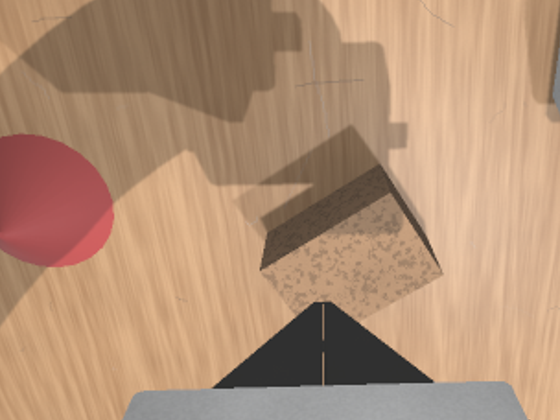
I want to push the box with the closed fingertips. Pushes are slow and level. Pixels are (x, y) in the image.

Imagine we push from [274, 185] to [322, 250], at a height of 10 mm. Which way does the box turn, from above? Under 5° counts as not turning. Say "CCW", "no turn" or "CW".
CCW

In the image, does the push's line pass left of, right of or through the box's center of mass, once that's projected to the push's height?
Left of it

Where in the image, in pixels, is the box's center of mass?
[349, 252]

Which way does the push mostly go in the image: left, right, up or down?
down
